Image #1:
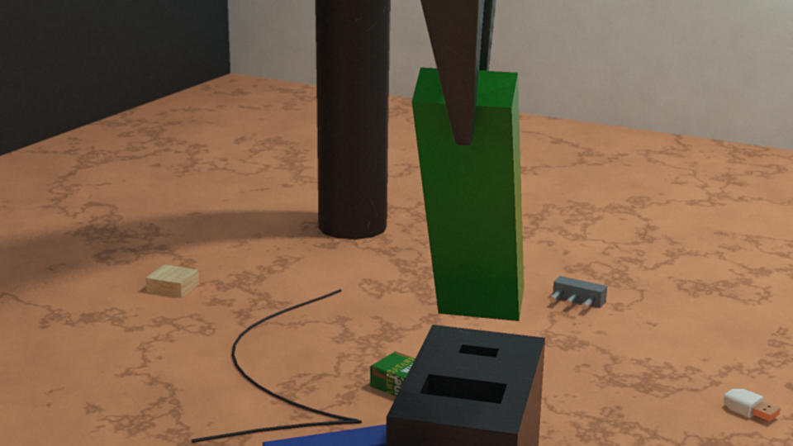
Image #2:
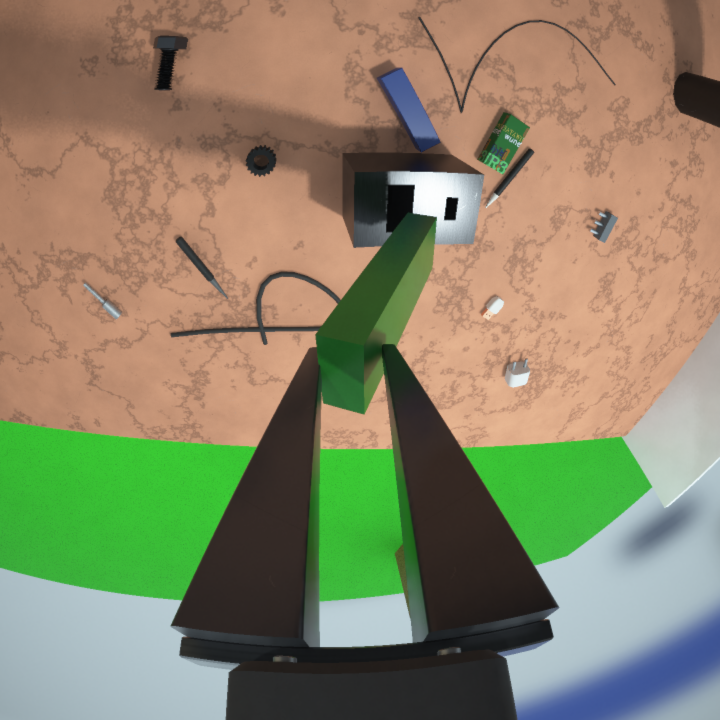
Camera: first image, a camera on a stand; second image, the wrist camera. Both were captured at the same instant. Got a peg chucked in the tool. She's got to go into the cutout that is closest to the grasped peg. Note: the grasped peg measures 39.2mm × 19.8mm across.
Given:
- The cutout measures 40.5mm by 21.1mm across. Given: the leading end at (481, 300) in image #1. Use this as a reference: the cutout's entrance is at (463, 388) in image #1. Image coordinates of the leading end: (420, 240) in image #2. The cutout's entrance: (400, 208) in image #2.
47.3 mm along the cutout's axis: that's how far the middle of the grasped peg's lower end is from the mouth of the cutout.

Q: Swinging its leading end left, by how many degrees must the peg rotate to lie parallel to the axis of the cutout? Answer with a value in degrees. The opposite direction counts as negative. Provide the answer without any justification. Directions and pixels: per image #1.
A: +4
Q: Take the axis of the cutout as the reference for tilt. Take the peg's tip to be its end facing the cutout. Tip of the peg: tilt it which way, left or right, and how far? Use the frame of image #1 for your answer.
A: 4° to the left
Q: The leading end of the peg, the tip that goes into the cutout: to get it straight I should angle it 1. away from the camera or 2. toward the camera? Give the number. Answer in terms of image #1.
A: 2
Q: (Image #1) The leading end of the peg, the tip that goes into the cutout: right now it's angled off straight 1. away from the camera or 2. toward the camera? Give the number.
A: 1
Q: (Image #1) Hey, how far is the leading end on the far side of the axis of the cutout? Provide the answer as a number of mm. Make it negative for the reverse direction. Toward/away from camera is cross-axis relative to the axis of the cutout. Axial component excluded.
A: +2
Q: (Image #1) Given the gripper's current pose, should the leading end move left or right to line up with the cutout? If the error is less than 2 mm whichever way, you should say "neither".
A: left
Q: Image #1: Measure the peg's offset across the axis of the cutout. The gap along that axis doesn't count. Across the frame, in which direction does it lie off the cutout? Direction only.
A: right
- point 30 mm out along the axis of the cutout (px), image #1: (465, 334)
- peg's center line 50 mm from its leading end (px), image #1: (476, 235)
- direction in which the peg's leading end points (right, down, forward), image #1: [0.10, 0.64, 0.76]
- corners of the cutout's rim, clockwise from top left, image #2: (388, 184), (415, 184), (411, 231), (385, 232)
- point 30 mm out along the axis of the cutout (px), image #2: (410, 223)
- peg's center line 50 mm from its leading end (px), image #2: (401, 273)
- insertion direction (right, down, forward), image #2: [-0.17, -0.65, 0.74]
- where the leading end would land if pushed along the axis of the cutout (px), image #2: (403, 216)
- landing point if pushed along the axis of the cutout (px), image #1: (477, 387)
